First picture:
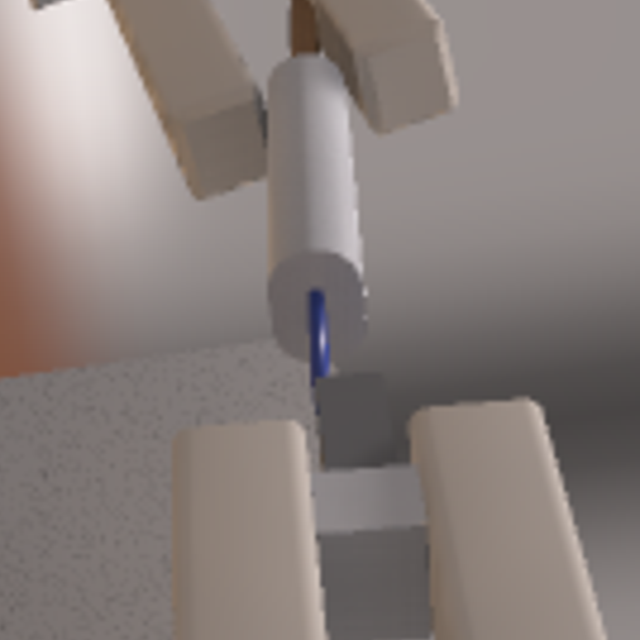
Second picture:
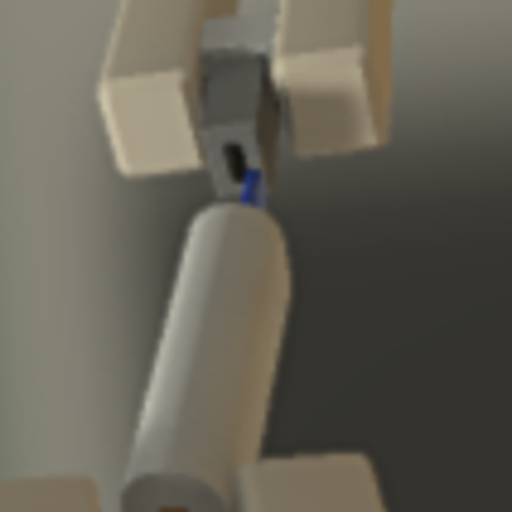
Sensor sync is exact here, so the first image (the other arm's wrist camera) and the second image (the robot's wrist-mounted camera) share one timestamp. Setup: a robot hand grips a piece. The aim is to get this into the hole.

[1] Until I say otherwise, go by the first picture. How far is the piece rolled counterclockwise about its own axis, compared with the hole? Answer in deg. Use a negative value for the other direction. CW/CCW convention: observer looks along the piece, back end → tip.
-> -3
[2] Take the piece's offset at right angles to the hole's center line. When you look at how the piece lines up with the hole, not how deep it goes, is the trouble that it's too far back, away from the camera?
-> Yes
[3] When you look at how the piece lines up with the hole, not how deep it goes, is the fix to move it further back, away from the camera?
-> No
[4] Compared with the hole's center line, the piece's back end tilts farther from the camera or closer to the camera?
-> Closer
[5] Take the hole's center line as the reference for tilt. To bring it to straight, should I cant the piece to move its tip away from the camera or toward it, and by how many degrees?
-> Tip toward the camera, 2°
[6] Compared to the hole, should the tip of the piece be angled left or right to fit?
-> Right.
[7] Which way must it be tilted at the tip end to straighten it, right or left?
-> right
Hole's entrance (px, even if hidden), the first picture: (350, 413)
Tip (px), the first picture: (321, 399)
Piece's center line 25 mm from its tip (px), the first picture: (315, 253)
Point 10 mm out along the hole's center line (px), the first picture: (342, 352)
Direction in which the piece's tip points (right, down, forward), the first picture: [0.00, 0.49, -0.87]
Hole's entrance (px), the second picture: (236, 162)
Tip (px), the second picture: (257, 186)
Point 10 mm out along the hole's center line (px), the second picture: (229, 211)
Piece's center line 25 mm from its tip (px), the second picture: (227, 316)
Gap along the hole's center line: 3.9 mm
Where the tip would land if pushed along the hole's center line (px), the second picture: (260, 167)
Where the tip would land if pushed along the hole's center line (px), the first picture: (324, 424)
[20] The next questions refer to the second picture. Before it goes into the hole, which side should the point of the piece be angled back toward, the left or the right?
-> It should be angled back toward the left.
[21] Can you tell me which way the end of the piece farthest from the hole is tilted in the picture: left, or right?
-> Left
